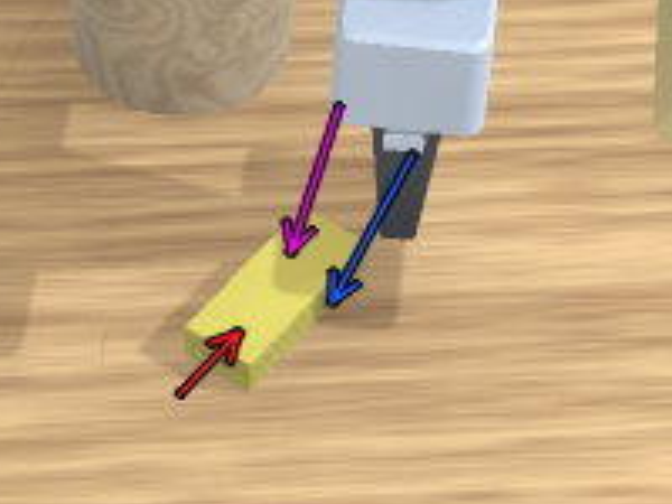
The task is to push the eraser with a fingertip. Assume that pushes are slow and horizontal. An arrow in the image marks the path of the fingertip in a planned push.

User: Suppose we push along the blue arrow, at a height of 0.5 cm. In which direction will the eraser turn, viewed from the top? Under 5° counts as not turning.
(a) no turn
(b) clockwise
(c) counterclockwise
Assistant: b
